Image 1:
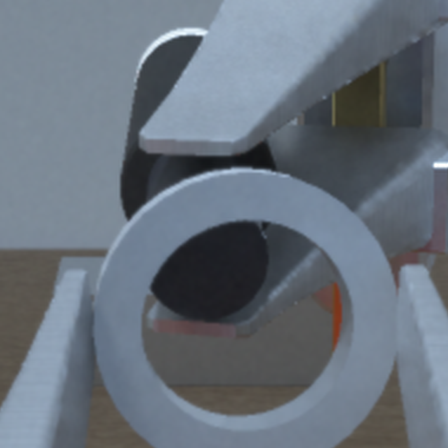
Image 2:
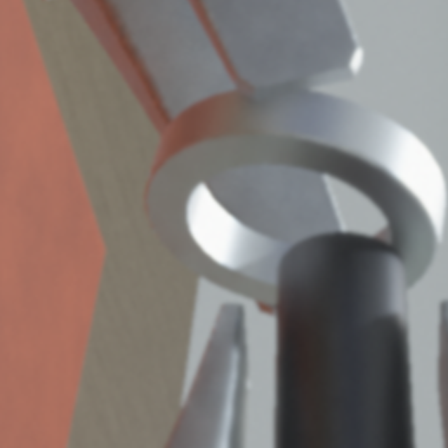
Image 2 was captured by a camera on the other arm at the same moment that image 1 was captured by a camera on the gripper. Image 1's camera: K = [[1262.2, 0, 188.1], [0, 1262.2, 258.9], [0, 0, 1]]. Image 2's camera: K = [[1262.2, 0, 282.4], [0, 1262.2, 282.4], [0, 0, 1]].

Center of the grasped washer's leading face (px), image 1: (240,316)
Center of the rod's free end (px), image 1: (205,260)
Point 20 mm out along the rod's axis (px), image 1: (210,325)
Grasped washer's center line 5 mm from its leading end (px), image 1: (247,324)
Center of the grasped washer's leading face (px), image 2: (289,230)
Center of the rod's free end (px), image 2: (341,272)
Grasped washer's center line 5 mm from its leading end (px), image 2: (297,193)
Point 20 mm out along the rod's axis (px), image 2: (338,137)
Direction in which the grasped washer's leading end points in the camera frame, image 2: [-0.18, 0.82, -0.54]
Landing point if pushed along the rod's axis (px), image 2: (288,252)
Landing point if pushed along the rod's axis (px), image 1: (239,306)
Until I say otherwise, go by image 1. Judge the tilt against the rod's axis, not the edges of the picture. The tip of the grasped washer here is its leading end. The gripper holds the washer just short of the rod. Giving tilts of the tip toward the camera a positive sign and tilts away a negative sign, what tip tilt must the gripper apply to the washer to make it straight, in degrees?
+9.2°
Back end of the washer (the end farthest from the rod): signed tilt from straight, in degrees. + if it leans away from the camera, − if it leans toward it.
-9.2°
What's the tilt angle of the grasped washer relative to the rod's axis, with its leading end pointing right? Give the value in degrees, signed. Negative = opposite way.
-5.3
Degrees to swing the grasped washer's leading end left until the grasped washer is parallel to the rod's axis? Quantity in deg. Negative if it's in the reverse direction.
-5.3
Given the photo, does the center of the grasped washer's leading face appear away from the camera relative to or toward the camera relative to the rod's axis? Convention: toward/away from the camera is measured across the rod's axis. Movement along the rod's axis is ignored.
Away
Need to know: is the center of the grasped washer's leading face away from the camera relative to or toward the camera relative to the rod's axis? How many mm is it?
5.7 mm away
